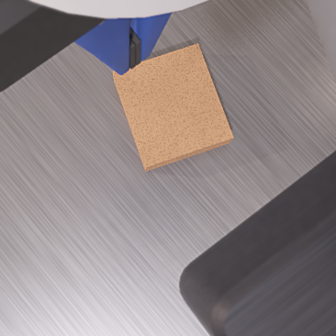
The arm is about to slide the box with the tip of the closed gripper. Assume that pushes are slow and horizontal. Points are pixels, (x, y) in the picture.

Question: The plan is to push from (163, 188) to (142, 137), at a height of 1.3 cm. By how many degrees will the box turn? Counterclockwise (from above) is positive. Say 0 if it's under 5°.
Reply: -19
